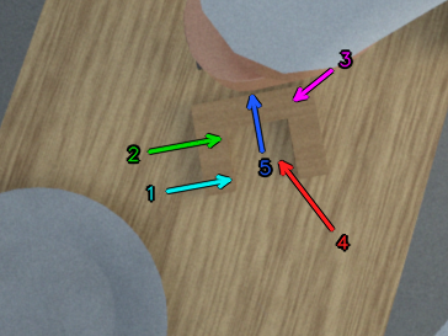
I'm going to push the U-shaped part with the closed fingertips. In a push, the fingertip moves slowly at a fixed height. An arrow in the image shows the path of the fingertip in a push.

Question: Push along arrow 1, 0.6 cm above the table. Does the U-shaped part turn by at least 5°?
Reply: Yes.
